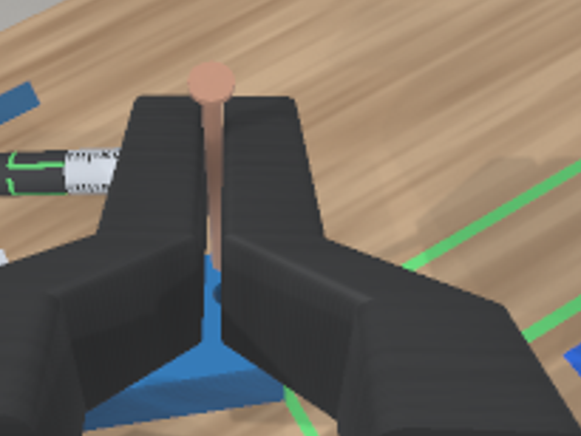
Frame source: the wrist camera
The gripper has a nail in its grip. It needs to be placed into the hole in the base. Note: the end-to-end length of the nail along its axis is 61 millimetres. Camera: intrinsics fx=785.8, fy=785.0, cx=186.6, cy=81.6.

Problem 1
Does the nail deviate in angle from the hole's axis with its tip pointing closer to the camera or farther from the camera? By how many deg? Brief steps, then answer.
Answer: If it were straight, the nail would be seen about 22° from end-on
It's seen about 19° from end-on
Its back end leans 22 - 19 = 3° closer to the camera, so its tip points farther from the camera
Answer: farther, 3°

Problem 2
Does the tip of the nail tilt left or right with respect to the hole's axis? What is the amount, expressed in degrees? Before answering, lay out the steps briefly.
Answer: Tip at [219, 270]
50 mm back along its center line: [213, 131]
If it were straight, that would be at [176, 117]
The difference has a component of 30.9 px right
At about 8.23 px/mm, that's 30.9 / 8.23 = 3.8 mm
Its back end leans asin(3.8 / 50) = 4° that way, so its tip points left
Answer: left, 4°

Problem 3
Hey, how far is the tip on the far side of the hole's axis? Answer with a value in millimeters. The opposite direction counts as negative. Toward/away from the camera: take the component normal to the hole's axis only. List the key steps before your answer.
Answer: Tip at [219, 270], hole at [224, 293]
Gap along the axis ≈ 7.9 mm
Pushed straight in, it lands at [223, 286]
Its miss has a component of 6.9 px farther from the camera
Scale that way ≈ 5.32 px/mm
Offset = 6.9 / 5.32 = 1.3 mm
Answer: +1.3

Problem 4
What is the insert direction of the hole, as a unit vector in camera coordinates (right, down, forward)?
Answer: [0.14, 0.57, 0.81]

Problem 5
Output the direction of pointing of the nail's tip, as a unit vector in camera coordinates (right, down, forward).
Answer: [0.05, 0.54, 0.84]

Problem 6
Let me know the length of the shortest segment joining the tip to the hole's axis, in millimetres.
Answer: 1.3 mm
